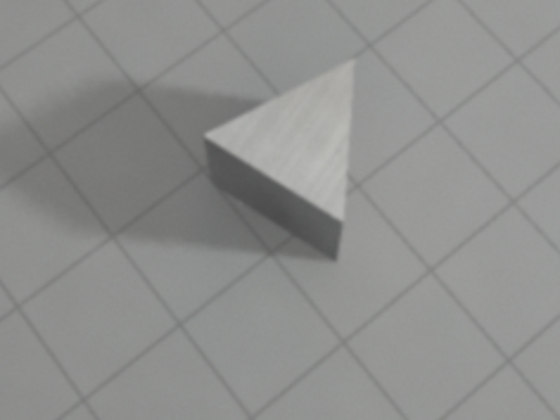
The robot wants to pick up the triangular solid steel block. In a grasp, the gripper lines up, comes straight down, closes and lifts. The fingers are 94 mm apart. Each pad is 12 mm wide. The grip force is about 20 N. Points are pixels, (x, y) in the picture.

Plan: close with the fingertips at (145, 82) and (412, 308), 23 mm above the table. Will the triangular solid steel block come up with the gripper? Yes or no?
Yes
